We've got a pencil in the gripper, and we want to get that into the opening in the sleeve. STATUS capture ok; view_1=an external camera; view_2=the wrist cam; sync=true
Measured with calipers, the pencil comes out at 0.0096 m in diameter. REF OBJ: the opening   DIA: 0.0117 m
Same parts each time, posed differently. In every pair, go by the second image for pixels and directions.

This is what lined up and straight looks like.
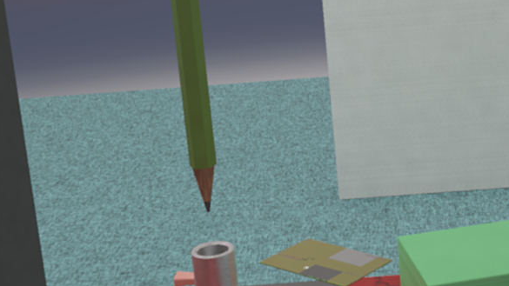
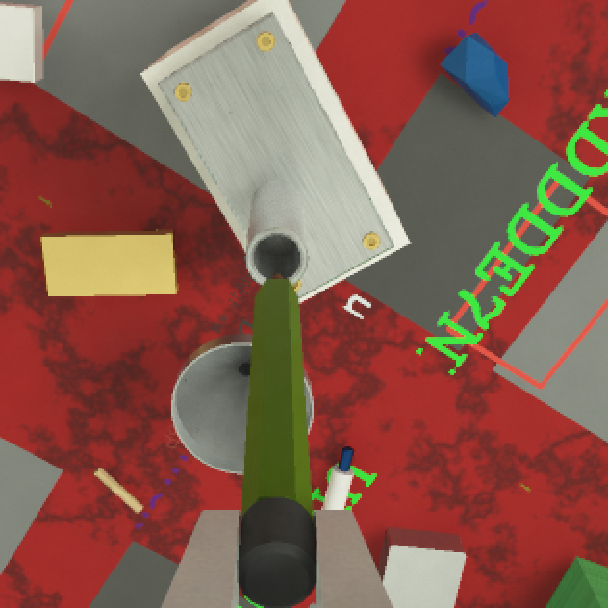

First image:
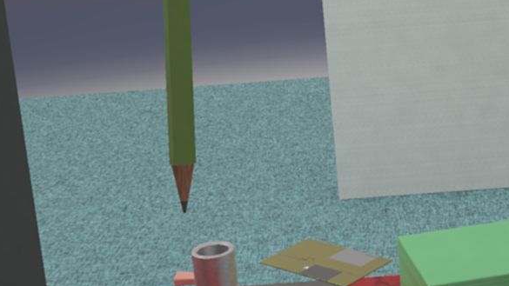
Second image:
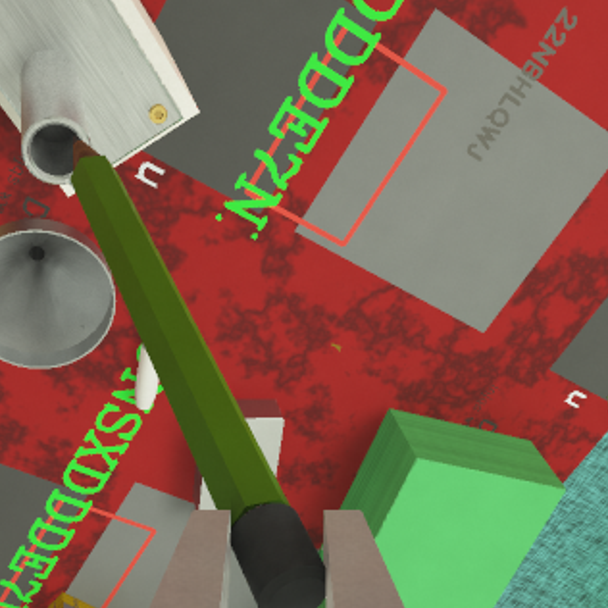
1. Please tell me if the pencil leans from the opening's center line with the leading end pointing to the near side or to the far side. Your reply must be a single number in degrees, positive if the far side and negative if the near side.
-7.9
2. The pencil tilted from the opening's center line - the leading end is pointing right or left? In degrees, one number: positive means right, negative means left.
-8.2
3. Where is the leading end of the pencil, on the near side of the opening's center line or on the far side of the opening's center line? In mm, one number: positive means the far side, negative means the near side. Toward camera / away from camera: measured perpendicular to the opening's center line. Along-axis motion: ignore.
-7.4

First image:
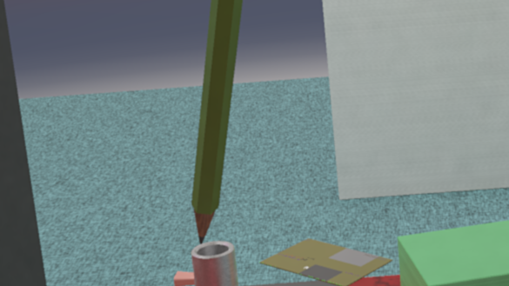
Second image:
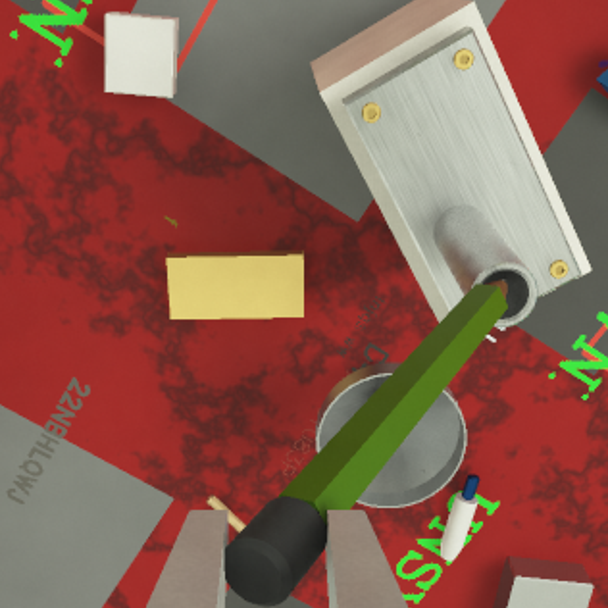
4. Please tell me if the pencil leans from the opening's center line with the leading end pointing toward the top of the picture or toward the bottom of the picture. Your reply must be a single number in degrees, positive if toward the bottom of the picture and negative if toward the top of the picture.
-0.8
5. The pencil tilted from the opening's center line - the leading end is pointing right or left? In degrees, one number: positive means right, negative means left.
24.5
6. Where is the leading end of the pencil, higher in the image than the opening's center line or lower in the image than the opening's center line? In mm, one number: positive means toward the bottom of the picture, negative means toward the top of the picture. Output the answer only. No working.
-4.6
